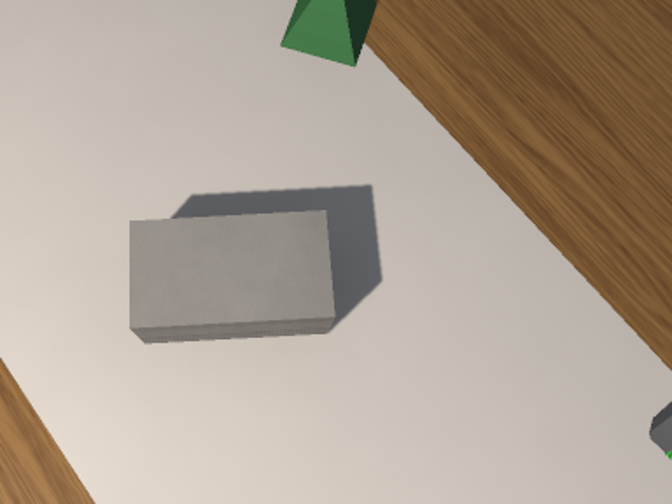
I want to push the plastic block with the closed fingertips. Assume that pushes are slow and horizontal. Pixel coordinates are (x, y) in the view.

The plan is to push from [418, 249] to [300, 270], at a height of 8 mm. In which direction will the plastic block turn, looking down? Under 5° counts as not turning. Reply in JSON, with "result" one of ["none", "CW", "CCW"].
{"result": "none"}
